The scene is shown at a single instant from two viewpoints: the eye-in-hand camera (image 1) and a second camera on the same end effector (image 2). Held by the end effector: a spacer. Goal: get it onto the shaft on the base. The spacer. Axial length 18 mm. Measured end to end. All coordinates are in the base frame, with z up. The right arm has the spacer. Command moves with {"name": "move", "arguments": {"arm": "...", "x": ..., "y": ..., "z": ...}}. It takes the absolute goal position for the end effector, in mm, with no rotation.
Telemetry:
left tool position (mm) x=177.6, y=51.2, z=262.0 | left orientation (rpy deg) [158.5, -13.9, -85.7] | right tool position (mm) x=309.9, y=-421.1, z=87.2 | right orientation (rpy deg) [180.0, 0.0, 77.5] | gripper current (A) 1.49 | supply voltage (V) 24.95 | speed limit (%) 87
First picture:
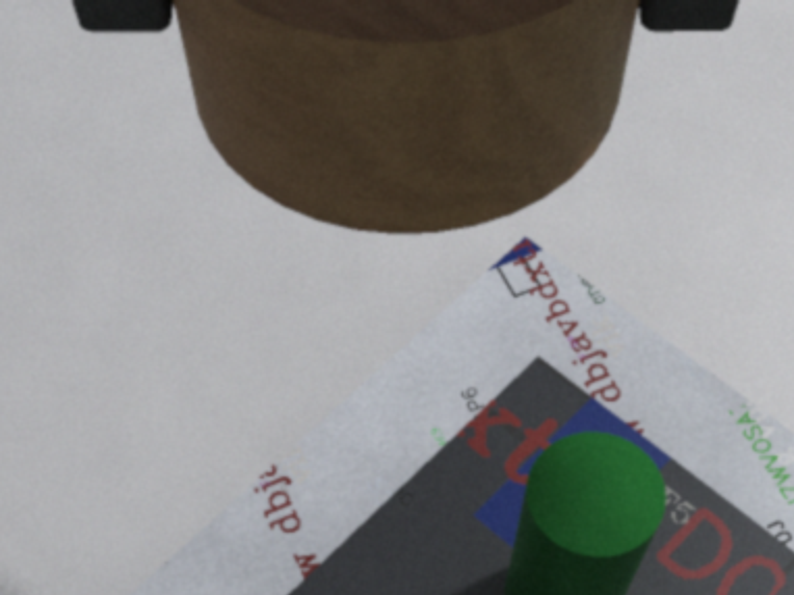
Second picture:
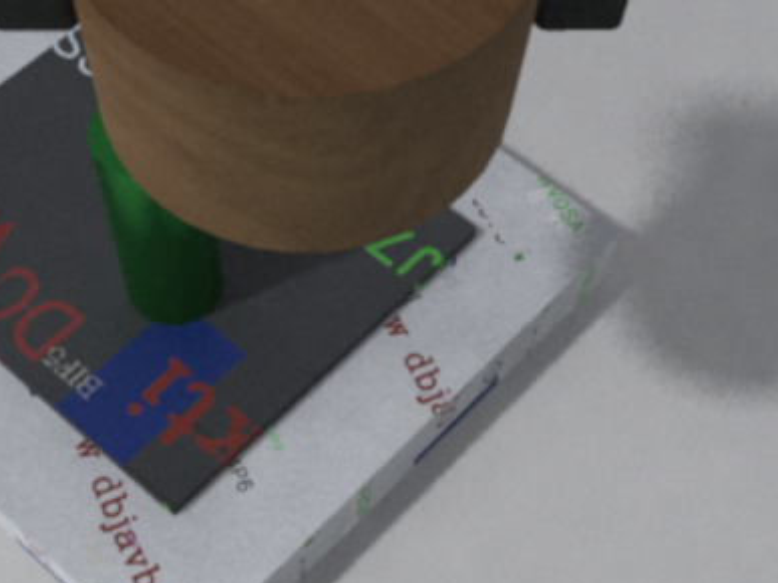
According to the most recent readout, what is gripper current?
1.49 A

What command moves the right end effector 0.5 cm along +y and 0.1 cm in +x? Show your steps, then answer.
Now at x=309.9, y=-421.1, z=87.2
Move by x=1.0, y=5.0, z=0.0
x: 309.9 + 1.0 = 310.9
y: -421.1 + 5.0 = -416.1
z: 87.2 + 0.0 = 87.2
Answer: {"name": "move", "arguments": {"arm": "right", "x": 310.9, "y": -416.1, "z": 87.2}}

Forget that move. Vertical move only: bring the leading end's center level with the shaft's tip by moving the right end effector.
{"name": "move", "arguments": {"arm": "right", "x": 309.9, "y": -421.1, "z": 54.4}}
